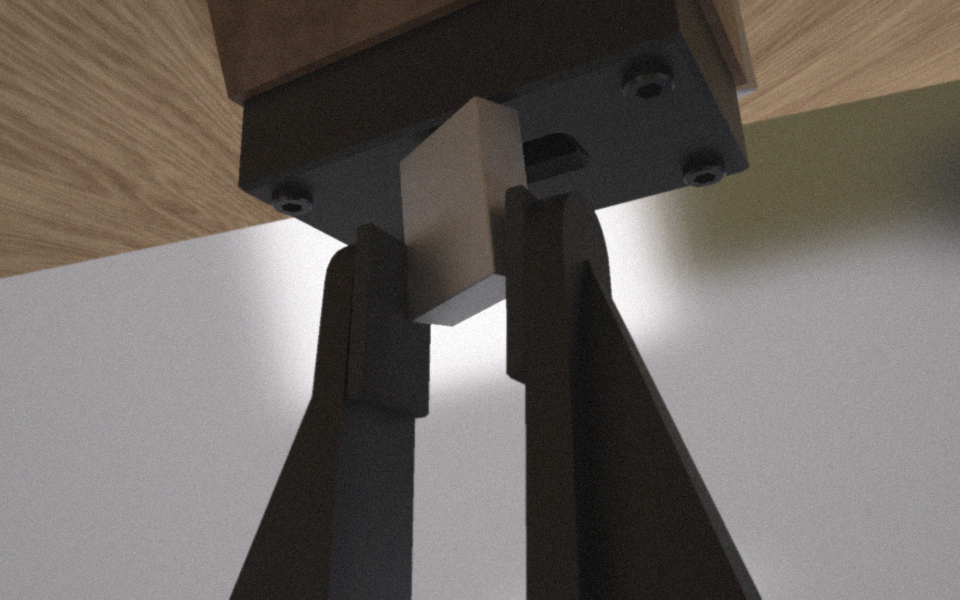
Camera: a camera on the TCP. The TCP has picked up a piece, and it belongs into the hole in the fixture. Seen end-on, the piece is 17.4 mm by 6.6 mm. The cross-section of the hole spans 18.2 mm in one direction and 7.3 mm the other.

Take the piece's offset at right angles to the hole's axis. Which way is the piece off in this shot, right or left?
It's off to the left.

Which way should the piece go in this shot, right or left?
It should go right.

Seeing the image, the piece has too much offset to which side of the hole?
The left

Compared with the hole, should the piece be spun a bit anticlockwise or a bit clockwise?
clockwise

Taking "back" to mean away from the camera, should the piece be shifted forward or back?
back

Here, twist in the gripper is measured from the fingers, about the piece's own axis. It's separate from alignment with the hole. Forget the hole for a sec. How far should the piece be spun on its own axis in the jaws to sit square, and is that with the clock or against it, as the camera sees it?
24.7 degrees with the clock

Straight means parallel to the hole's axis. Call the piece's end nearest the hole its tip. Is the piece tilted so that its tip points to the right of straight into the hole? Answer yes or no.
no

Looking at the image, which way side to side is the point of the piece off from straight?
Left
